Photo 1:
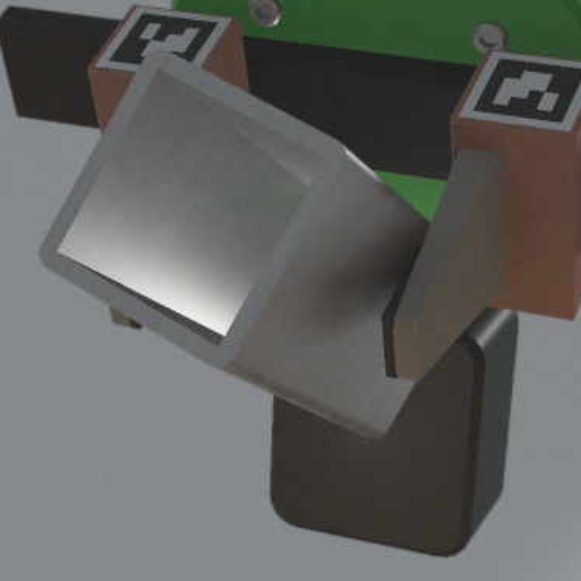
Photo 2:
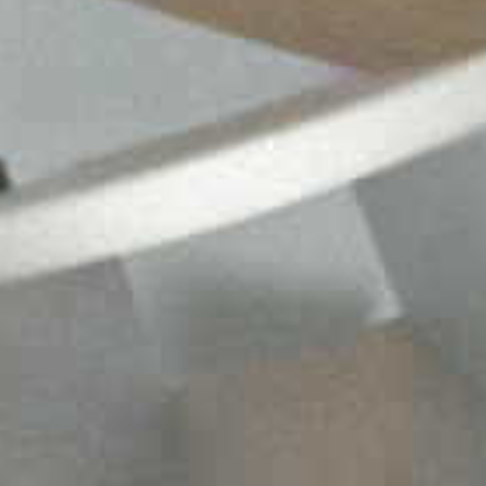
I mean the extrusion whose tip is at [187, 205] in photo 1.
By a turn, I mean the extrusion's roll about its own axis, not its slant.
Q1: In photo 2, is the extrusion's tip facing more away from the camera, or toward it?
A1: Away
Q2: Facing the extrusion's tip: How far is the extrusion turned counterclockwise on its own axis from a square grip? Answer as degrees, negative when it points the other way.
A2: -18
